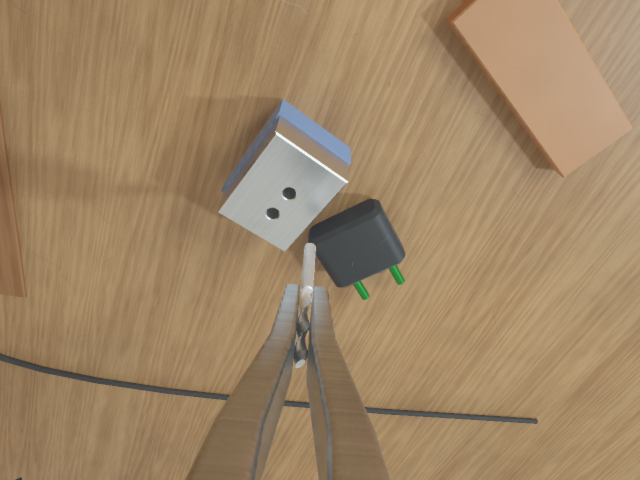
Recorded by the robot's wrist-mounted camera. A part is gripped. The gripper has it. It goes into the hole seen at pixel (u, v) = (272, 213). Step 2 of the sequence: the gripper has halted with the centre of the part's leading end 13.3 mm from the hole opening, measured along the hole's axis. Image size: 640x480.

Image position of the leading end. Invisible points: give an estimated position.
[310, 246]
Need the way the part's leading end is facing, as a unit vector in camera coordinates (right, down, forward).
[0.03, -0.59, 0.81]
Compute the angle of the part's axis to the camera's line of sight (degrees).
37.3
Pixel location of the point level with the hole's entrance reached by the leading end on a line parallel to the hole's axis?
[311, 226]
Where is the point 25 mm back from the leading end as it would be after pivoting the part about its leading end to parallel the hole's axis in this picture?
[306, 292]
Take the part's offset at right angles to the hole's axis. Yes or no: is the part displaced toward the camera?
No
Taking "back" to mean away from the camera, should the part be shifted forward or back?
forward
